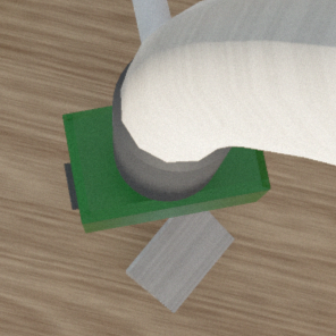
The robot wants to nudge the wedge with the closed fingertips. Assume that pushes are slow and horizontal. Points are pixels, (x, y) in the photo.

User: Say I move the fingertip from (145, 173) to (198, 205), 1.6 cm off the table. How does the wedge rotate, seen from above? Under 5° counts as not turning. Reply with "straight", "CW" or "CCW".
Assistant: CW
